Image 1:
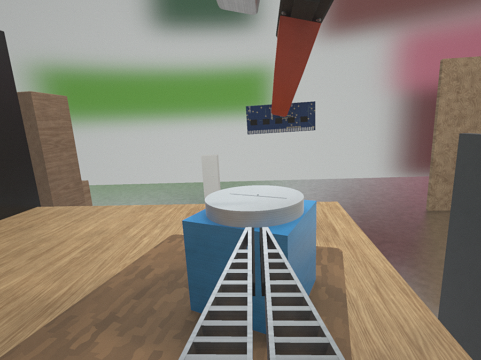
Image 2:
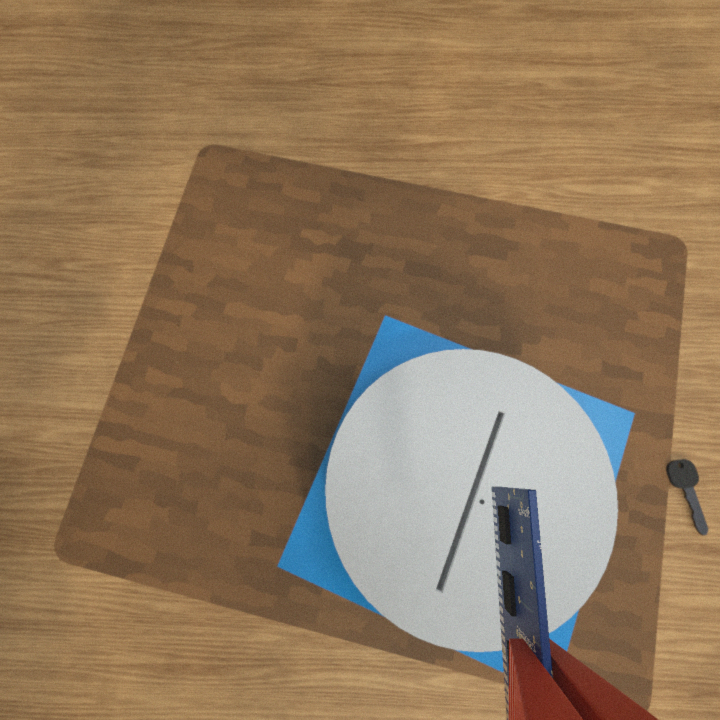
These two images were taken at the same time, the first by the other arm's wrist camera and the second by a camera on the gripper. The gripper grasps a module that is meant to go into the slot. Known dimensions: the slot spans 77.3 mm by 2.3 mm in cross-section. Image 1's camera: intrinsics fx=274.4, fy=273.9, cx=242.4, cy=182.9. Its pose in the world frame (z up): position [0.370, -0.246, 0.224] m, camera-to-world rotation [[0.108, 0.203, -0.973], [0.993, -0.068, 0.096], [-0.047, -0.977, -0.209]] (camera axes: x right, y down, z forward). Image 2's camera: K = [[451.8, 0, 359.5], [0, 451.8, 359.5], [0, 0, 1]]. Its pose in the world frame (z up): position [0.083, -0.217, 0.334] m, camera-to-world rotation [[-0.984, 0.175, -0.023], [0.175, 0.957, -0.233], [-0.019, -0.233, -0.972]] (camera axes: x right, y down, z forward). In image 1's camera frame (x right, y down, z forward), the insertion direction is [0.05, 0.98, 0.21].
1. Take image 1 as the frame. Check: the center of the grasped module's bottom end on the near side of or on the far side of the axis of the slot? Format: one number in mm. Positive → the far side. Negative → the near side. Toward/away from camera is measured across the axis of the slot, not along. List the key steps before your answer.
Image 1: leading end at (281, 132), slot at (256, 195)
Image 2: leading end at (505, 654), slot at (471, 497)
Let g be the gap along the axis, d the offset away from image 1's camera, and s the offset to the right in image 1
s ≈ 31.1 mm
In image 1 it looks 71.3 mm out along the axis: 0.97 g + 0.26 d - 0.01 s = 71.3
In image 2 it looks 14.8 mm out along the axis: 0.22 g + 0.94 d + 0.24 s = 14.8
Solving: g = 76.5 mm, d = -10.1 mm
So: -10.1
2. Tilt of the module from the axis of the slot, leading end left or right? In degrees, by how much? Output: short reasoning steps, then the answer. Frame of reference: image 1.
Leading end at (281, 132)
10 mm back along its center line: (280, 123)
If it were straight, that would be at (280, 123)
The difference has a component of 0.1 px left
At about 0.89 px/mm, that's 0.1 / 0.89 = 0.1 mm
Its rear end leans asin(0.1 / 10) = 1° that way, so its leading end points right
So: 1° right
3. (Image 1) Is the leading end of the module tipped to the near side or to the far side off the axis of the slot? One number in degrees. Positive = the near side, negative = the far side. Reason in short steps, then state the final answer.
If it were straight, the module would be seen about 88° from end-on
It's seen about 86° from end-on
Its rear end leans 88 - 86 = 2° to the near side, so its leading end points to the far side
So: -2
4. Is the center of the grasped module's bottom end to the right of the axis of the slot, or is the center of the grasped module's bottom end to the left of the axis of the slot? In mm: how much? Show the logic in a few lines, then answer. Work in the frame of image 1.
Leading end at (281, 132), slot at (256, 195)
Gap along the axis ≈ 76.8 mm
Pushed straight in, it lands at (282, 197)
Its miss has a component of 25.6 px right
Scale that way ≈ 0.82 px/mm
Offset = 25.6 / 0.82 = 31.2 mm
So: 31.2 mm right
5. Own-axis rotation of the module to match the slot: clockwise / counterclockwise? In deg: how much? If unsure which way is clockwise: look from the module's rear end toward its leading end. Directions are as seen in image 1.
23° clockwise
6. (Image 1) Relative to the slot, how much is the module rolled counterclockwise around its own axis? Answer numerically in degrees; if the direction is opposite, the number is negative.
23
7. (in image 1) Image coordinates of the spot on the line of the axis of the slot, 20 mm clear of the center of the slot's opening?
(255, 180)
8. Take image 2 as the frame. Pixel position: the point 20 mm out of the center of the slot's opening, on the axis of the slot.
(483, 500)
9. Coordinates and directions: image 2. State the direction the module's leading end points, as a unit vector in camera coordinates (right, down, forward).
[0.06, 0.25, 0.97]
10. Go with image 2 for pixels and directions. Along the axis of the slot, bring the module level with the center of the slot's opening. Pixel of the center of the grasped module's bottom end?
(449, 577)
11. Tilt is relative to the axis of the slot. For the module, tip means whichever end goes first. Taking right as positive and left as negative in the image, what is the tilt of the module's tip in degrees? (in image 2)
2°
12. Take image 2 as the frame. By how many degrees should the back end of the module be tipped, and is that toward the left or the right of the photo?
2°, toward the right.
